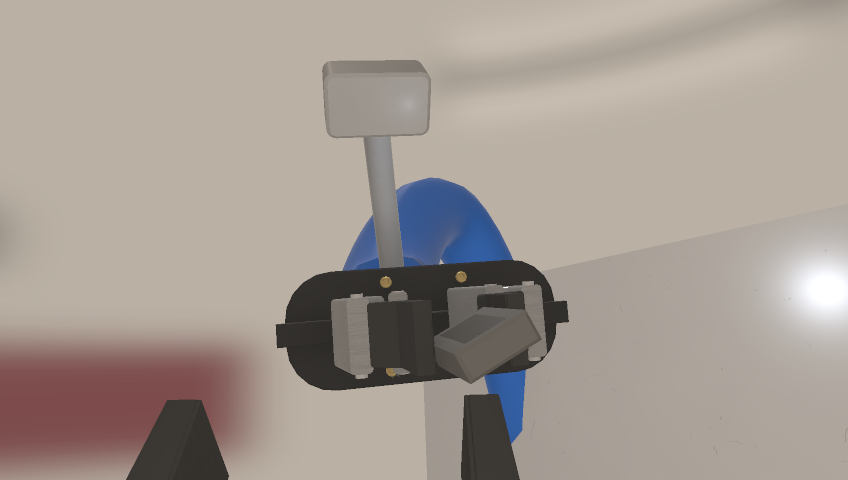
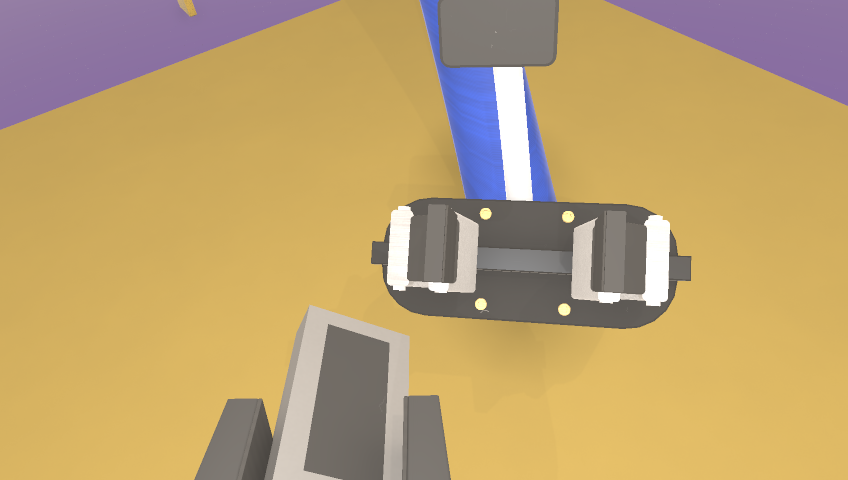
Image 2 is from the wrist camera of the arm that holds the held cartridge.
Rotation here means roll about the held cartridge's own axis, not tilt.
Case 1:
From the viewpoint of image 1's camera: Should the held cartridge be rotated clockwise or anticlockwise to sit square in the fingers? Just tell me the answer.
clockwise

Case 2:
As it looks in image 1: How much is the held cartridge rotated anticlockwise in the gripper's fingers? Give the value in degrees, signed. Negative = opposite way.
+25.4
